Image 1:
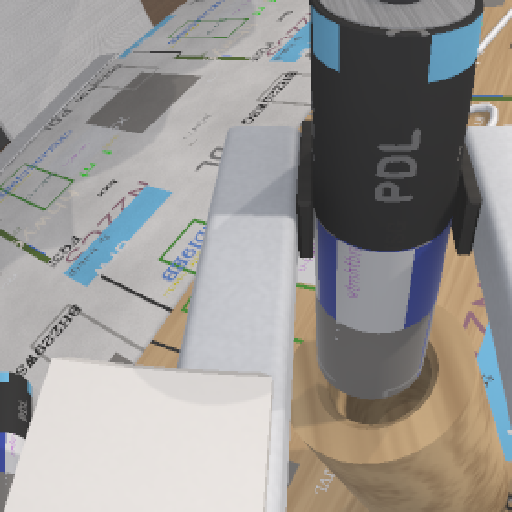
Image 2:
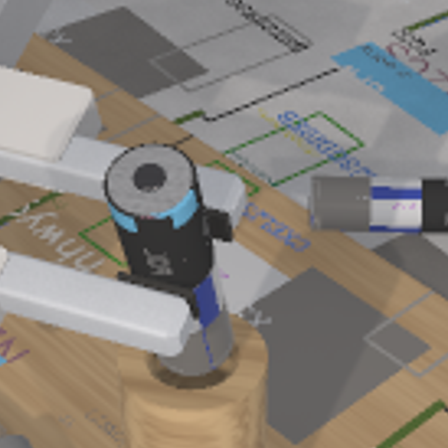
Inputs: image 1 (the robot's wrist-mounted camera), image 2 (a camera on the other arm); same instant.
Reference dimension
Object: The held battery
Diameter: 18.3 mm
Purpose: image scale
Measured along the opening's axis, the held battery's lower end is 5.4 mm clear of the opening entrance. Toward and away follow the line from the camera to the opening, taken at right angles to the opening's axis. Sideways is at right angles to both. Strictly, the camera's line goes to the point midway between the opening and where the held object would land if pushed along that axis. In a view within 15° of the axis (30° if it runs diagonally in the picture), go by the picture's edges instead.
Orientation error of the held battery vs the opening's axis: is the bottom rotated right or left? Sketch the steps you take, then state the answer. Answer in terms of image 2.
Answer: Bottom at [194, 341]
50 mm back along its center line: [161, 222]
If it were straight, that would be at [191, 168]
The difference has a component of 30.3 px left
At about 4.88 px/mm, that's 30.3 / 4.88 = 6.2 mm
Its back end leans asin(6.2 / 50) = 7° that way, so its bottom points right
Answer: right
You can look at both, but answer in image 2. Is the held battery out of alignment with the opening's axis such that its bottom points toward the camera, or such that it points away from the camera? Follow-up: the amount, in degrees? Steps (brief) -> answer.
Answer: If it were straight, the held battery would be seen about 47° from end-on
It's seen about 30° from end-on
Its back end leans 47 - 30 = 17° toward the camera, so its bottom points away from the camera
Answer: away, 17°
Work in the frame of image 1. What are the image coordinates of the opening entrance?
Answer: [376, 373]
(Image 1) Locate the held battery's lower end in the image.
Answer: [370, 354]
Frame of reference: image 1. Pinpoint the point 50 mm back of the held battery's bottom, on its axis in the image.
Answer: [389, 112]
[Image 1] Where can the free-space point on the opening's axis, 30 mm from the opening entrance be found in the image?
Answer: [321, 271]
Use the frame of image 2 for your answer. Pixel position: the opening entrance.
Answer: [192, 356]
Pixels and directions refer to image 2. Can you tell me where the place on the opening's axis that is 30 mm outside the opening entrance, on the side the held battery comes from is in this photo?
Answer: [190, 259]
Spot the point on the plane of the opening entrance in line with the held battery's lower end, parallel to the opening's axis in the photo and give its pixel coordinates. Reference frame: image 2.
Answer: [195, 358]
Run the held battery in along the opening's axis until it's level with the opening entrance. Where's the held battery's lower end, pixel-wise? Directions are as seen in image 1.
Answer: [378, 369]
